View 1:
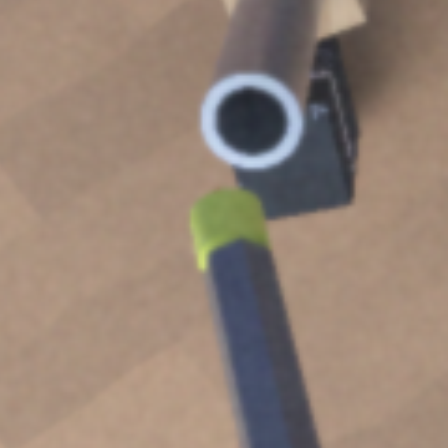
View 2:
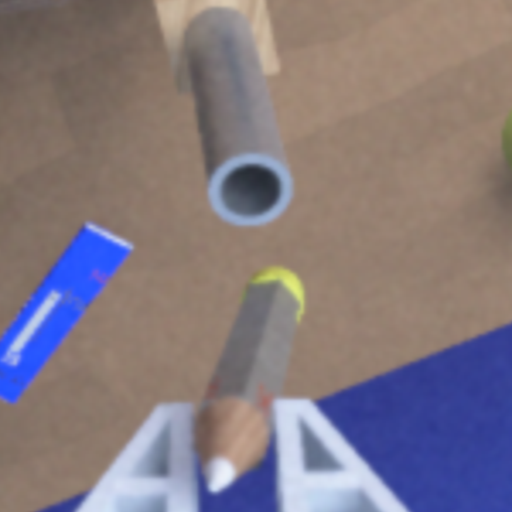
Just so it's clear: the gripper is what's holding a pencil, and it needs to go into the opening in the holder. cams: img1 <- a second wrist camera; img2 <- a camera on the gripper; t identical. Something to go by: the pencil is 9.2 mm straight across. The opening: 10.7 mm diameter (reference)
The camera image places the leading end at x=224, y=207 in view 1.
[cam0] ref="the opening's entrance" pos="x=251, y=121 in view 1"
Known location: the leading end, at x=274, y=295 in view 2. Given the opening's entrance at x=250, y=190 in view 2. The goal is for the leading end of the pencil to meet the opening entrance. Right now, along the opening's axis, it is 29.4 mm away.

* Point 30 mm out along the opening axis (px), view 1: x=228, y=214
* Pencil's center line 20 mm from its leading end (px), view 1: x=252, y=331
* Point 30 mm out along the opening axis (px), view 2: x=272, y=293
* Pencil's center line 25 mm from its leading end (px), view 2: x=263, y=330
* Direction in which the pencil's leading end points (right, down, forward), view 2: [0.11, -0.09, 0.99]
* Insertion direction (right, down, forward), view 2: [-0.08, -0.49, 0.87]
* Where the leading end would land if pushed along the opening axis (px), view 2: x=253, y=194
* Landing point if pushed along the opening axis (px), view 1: x=247, y=117
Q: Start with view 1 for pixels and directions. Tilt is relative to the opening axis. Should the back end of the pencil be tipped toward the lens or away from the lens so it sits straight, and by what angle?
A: Toward the lens, 18°
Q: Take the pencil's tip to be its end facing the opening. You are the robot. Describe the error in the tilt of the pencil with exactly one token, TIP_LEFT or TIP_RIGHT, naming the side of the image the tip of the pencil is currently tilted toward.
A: TIP_LEFT
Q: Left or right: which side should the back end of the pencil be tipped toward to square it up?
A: Left
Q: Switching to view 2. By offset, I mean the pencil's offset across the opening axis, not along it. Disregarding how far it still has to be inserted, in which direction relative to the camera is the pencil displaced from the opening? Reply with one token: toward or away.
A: away
